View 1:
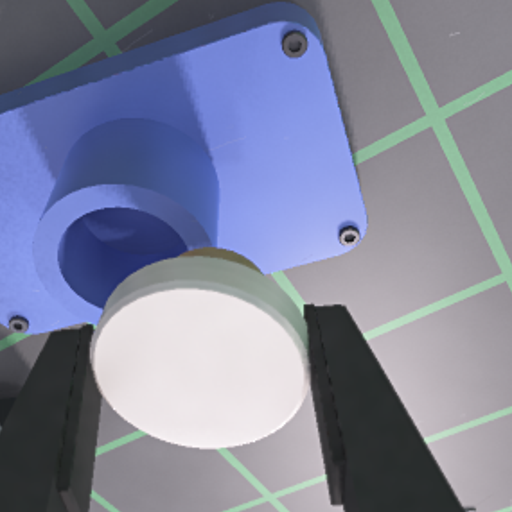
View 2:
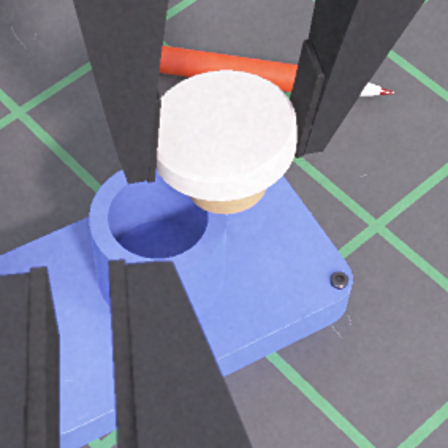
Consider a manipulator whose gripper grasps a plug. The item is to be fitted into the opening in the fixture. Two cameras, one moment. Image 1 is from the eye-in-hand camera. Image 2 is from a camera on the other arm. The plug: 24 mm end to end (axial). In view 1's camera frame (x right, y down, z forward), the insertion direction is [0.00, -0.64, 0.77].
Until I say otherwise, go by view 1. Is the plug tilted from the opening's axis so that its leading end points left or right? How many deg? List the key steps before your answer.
Leading end at (214, 295)
20 mm back along its center line: (201, 361)
If it were straight, that would be at (210, 367)
The difference has a component of 10.3 px left
At about 5.83 px/mm, that's 10.3 / 5.83 = 1.8 mm
Its back end leans asin(1.8 / 20) = 5° that way, so its leading end points right
=> right, 5°
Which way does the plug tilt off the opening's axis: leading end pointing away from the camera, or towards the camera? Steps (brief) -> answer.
If it were straight, the plug would be seen about 39° from end-on
It's seen about 36° from end-on
Its back end leans 39 - 36 = 3° towards the camera, so its leading end points away from the camera
=> away
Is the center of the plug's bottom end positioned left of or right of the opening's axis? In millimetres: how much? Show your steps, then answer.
Leading end at (214, 295), opening at (125, 264)
Gap along the axis ≈ 10.8 mm
Pushed straight in, it lands at (216, 262)
Its miss has a component of 90.2 px right
Scale that way ≈ 4.89 px/mm
Offset = 90.2 / 4.89 = 18.4 mm
=> right, 18.4 mm
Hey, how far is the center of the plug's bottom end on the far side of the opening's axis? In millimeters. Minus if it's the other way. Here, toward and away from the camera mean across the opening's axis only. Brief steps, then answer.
View 1: leading end at (214, 295), opening at (125, 264)
View 2: leading end at (226, 181), opening at (158, 216)
Let g be the gap along the axis, d the offset away from view 1's camera, and s the offset to the right in view 1
s ≈ 18.4 mm
In view 1 it looks 2.0 mm out along the axis: 0.61 g + 0.79 d - 0.08 s = 2.0
In view 2 it looks 8.3 mm out along the axis: 0.56 g - 0.83 d - 0.05 s = 8.3
Solving: g = 10.7 mm, d = -3.9 mm
=> -3.9
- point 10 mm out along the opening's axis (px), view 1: (118, 294)
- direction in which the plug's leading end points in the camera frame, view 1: [0.08, -0.58, 0.81]
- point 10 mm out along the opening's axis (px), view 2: (157, 194)
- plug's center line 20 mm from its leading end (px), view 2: (221, 131)
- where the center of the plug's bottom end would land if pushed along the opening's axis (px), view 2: (225, 204)
